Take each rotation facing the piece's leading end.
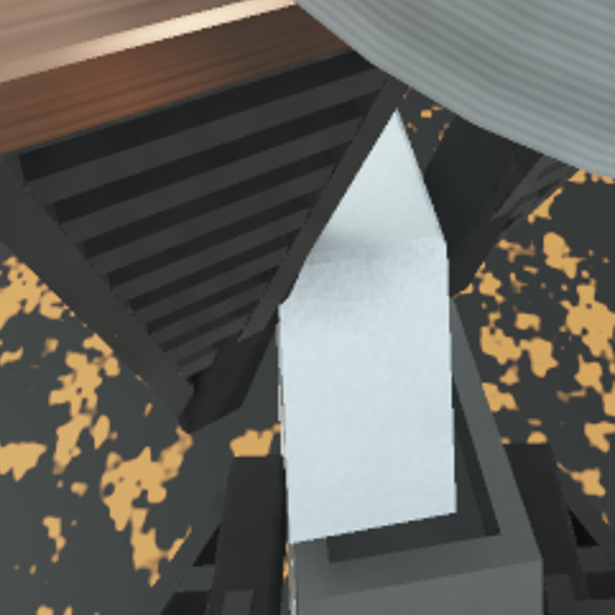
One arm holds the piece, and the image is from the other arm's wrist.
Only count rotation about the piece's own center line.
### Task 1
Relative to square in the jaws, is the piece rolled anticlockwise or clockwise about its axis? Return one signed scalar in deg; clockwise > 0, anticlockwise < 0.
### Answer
-24.8
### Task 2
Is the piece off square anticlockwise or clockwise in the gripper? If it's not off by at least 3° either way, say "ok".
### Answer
Anticlockwise
